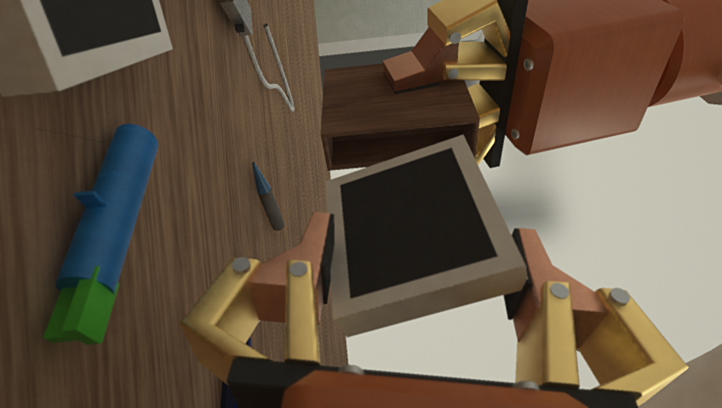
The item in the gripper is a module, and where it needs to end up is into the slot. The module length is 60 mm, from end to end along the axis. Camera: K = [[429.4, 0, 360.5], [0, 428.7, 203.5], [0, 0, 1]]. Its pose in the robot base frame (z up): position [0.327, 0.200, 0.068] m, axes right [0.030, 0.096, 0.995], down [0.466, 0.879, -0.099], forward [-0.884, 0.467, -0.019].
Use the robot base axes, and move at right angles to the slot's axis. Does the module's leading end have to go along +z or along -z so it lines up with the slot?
+z
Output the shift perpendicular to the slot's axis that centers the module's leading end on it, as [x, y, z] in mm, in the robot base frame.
[0.3, -0.9, 2.6]
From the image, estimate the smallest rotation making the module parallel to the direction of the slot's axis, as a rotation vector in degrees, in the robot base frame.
[-1, 4, 2]
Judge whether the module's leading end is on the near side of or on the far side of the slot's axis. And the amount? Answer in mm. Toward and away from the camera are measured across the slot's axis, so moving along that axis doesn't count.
1 mm to the far side
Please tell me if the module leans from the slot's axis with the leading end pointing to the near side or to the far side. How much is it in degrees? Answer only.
1° to the far side
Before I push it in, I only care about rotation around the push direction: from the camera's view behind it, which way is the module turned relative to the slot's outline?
Counterclockwise
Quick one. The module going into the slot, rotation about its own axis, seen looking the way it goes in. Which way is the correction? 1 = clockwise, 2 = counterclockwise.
1
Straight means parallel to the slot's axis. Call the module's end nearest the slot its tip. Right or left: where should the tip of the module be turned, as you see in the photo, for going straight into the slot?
right
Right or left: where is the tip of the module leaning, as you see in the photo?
left
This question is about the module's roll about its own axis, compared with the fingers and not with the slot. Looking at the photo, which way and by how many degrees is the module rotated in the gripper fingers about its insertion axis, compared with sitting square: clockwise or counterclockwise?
counterclockwise, 22°
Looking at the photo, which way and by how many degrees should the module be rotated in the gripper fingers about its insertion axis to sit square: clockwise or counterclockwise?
clockwise, 22°
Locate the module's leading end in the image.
x=396, y=169
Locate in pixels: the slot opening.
x=400, y=146
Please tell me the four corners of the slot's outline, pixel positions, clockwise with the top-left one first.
x=326, y=138, x=474, y=124, x=470, y=154, x=331, y=167
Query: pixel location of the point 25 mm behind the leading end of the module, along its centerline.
x=408, y=215
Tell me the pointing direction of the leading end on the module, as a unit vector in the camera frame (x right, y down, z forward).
[-0.09, -0.68, 0.73]
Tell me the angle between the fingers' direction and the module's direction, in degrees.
10
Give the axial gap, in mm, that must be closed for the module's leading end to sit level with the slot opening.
12 mm
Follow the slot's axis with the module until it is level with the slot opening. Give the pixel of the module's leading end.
x=393, y=149
